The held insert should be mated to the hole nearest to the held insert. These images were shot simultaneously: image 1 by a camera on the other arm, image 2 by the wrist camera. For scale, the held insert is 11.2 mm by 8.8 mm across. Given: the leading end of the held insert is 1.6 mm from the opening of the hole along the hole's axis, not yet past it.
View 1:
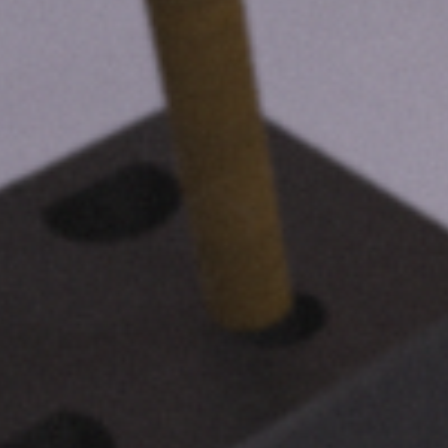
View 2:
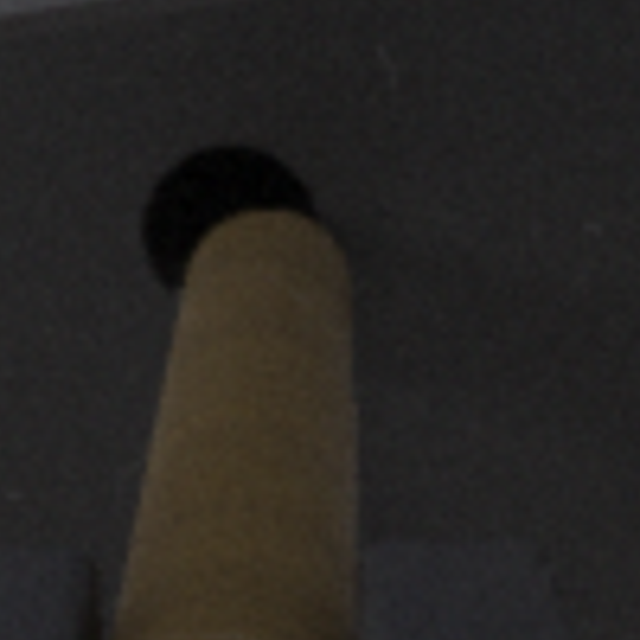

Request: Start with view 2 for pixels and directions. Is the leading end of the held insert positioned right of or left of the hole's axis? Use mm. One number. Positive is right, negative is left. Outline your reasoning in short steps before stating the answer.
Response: Tip at (268, 290), hole at (230, 232)
Gap along the axis ≈ 1.6 mm
Pushed straight in, it lands at (269, 284)
Its miss has a component of 45.1 px right
Scale that way ≈ 14.83 px/mm
Offset = 45.1 / 14.83 = 3.0 mm
=> 3.0
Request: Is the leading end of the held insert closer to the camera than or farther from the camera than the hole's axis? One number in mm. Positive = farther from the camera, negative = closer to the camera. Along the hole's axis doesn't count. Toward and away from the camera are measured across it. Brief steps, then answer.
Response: View 2: tip at (268, 290), hole at (230, 232)
View 1: tip at (248, 302), hole at (280, 318)
Let g be the gap along the axis, d the offset away from view 2's camera, and s the offset to the right in view 2
s ≈ 3.0 mm
In view 2 it looks 3.5 mm out along the axis: 0.26 g + 0.96 d - 0.03 s = 3.5
In view 1 it looks 2.7 mm out along the axis: 0.79 g + 0.6 d - 0.16 s = 2.7
Solving: g = 1.5 mm, d = 3.3 mm
=> 3.3
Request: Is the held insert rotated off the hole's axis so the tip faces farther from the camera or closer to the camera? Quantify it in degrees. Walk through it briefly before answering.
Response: If it were straight, the held insert would be seen about 16° from end-on
It's seen about 15° from end-on
Its rear end leans 16 - 15 = 1° closer to the camera, so its tip points farther from the camera
=> Farther, 1°
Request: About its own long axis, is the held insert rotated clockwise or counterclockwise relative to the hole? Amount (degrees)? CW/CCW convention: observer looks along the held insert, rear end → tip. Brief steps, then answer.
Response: Across its tip, its midline runs from (185, 291) to (351, 289)
Matched to the hole, that would run from (187, 304) to (349, 277)
So it's rolled about 9° clockwise
=> Clockwise, 9°
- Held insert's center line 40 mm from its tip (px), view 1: (200, 33)
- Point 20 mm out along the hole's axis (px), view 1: (259, 191)
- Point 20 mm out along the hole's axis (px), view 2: (216, 318)
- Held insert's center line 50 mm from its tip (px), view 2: (244, 548)
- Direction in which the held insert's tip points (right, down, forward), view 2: [0.01, -0.25, 0.97]
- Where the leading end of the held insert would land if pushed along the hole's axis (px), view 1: (250, 311)
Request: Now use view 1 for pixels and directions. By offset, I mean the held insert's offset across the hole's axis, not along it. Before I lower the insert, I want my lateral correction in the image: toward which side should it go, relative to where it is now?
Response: The right.
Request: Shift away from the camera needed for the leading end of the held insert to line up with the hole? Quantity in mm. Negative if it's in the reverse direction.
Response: -2.4
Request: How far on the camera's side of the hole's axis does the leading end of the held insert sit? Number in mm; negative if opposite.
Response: -2.4
